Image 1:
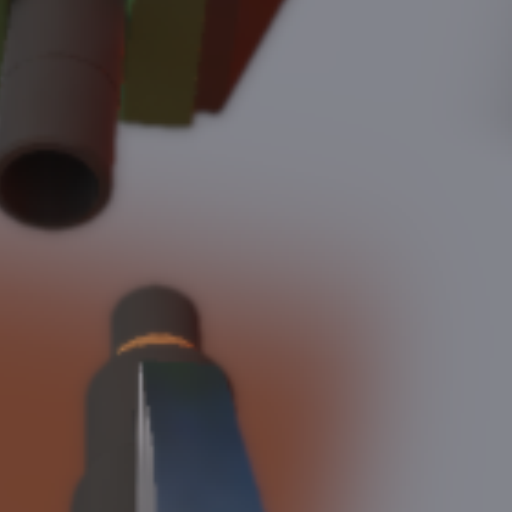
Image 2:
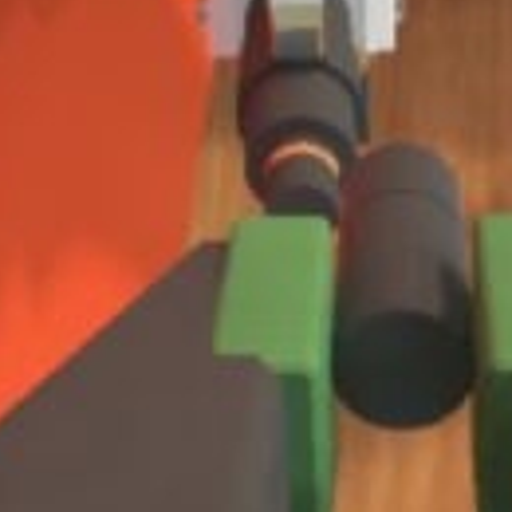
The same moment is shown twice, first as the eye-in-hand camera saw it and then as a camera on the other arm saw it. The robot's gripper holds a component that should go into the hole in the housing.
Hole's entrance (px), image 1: (49, 187)
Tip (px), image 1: (154, 318)
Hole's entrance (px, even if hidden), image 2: (400, 196)
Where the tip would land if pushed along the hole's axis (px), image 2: (297, 254)
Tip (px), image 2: (302, 217)
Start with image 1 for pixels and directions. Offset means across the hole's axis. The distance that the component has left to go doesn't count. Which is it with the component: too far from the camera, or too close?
Too far from the camera, 5.9 mm.
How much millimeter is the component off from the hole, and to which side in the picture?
9.6 mm to the right
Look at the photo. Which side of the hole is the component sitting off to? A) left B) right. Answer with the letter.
B
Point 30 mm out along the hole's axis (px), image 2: (399, 87)
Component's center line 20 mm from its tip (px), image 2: (299, 123)
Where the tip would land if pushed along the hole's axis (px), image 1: (157, 246)
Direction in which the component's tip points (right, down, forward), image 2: [0.06, 0.58, -0.81]
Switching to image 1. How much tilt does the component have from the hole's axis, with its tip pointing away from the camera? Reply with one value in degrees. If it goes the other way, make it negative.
7
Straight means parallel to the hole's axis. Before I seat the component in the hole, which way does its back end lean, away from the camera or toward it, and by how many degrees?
Toward the camera, by 7 degrees.
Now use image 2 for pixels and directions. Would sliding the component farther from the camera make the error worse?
Yes
